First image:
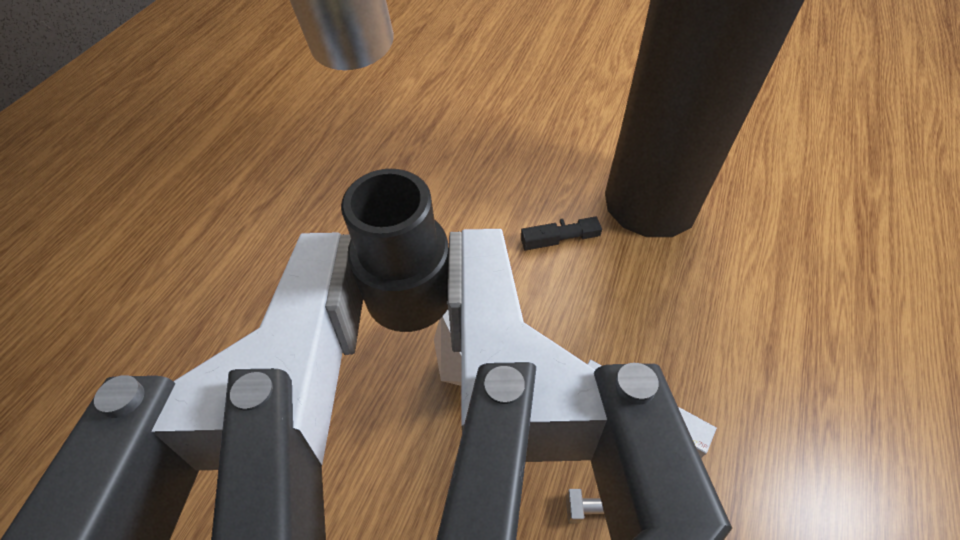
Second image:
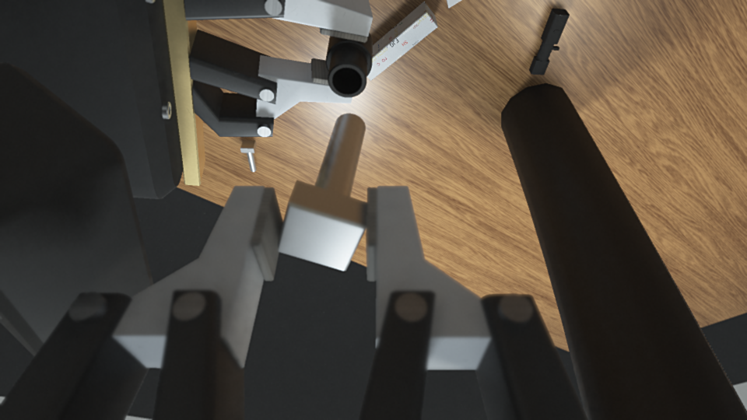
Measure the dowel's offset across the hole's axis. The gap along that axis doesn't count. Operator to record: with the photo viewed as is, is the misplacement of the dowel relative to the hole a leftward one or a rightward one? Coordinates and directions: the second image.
Rightward
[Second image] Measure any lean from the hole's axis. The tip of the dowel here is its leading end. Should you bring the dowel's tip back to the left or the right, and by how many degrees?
The left, 6°
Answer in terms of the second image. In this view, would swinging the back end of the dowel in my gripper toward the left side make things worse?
Yes
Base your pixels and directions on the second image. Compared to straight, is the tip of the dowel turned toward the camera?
No
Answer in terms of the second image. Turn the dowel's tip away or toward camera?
toward
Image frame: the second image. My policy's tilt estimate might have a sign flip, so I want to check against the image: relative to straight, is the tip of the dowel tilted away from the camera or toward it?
The tip is tilted away from the camera.
